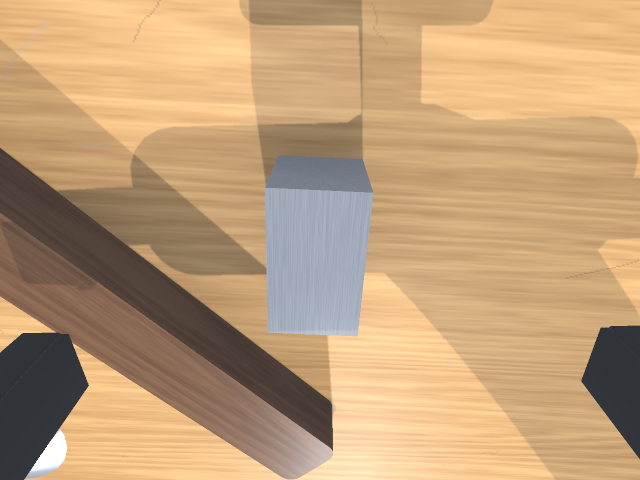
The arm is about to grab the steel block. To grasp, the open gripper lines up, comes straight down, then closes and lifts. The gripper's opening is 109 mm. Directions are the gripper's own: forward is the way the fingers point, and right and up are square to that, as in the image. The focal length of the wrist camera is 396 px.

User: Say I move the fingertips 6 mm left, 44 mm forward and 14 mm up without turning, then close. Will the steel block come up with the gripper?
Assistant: Yes
